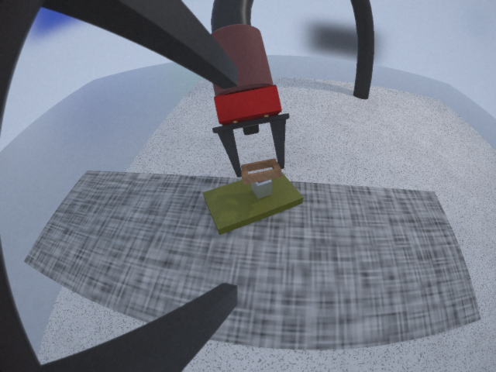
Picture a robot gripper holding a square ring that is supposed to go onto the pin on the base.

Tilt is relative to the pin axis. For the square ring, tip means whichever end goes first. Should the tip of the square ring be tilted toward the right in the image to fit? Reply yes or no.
no

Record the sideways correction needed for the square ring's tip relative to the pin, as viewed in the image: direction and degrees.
Left, 9°

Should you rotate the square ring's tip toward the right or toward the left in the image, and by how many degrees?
Toward the left, 9°

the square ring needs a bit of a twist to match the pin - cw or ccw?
ccw

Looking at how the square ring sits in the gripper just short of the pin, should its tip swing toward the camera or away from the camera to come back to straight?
Its tip should swing 19° away from the camera.

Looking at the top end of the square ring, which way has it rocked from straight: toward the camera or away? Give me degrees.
Away from the camera, 19°

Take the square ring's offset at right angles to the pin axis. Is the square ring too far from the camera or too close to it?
Too close to the camera, by 6 mm.

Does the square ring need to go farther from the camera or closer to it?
Farther from the camera, by 6 mm.

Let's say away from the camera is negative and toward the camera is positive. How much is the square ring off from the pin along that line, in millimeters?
+6 mm
